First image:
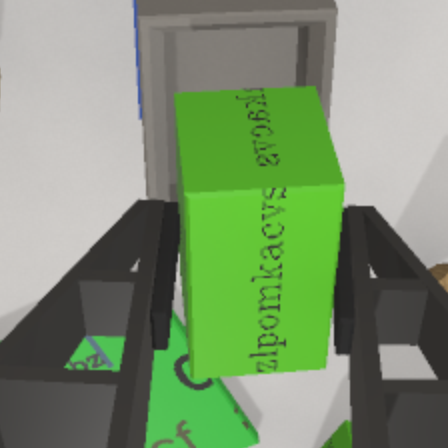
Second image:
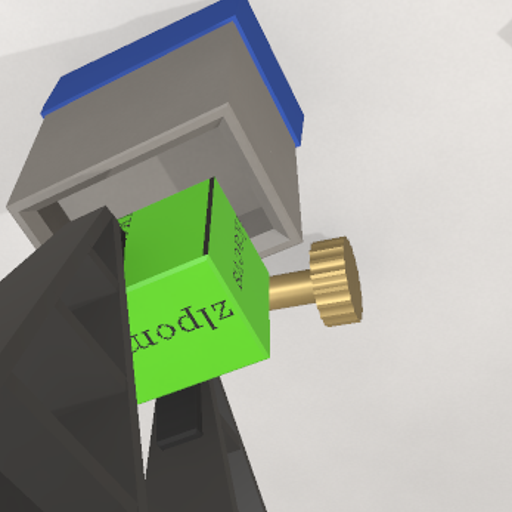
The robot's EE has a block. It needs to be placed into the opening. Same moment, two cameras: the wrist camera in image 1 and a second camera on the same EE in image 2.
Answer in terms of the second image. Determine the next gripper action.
It's lined up and straight, so guide it straight in.
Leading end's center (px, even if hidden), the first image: (243, 183)
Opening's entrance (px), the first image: (236, 135)
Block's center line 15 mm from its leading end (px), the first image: (255, 255)
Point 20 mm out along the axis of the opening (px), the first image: (251, 223)
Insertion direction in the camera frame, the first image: [-0.11, -0.65, 0.75]
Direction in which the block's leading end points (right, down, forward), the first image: [-0.12, -0.65, 0.75]
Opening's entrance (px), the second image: (153, 225)
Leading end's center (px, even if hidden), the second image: (149, 263)
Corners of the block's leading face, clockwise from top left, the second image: (36, 256), (213, 178), (264, 269), (93, 336)
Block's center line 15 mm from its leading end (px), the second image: (139, 320)
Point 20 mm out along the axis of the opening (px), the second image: (141, 296)
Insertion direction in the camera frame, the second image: [0.10, -0.58, 0.81]
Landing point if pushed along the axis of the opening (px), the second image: (155, 226)
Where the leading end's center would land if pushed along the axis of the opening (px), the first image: (235, 137)
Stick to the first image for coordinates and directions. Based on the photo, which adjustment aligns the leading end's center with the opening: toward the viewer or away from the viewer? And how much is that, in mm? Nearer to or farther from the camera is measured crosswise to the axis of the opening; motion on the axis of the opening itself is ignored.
0 mm
